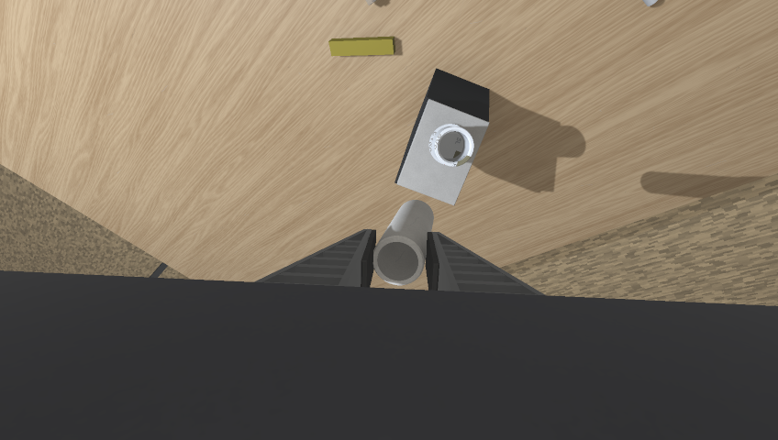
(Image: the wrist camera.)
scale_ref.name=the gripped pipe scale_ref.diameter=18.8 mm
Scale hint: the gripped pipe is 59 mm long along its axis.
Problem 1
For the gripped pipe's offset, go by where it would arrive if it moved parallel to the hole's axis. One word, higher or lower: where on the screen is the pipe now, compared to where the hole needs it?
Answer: lower

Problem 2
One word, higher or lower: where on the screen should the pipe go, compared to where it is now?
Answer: higher

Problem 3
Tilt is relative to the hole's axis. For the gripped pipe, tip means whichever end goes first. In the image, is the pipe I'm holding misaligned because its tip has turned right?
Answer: Yes

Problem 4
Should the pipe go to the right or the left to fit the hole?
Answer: It should go to the right.
